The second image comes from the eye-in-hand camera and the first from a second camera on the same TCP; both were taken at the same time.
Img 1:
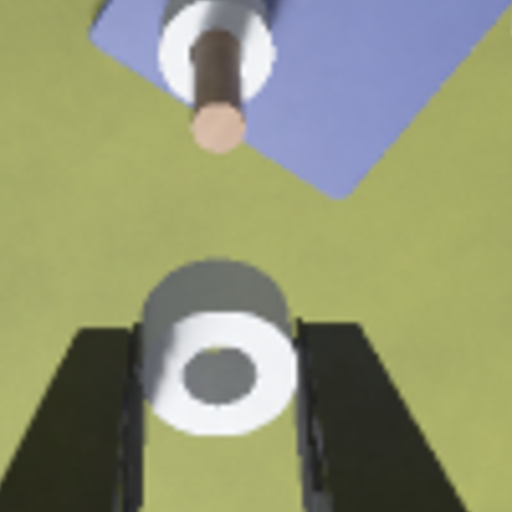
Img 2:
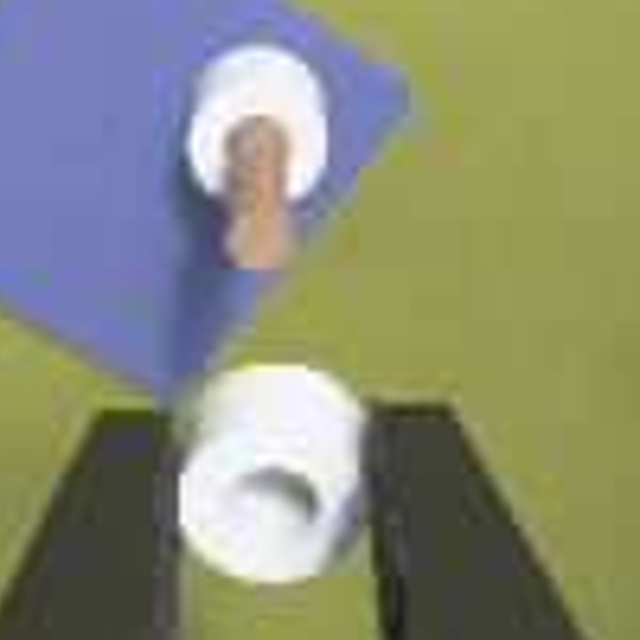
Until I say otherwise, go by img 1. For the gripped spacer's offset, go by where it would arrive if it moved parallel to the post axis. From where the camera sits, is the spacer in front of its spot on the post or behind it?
behind

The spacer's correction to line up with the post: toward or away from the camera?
Toward

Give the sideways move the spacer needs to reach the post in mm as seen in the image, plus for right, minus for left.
+1 mm

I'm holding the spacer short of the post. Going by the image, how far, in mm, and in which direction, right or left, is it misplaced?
1 mm, left

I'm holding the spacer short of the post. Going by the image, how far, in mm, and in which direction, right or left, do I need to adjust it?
1 mm, right
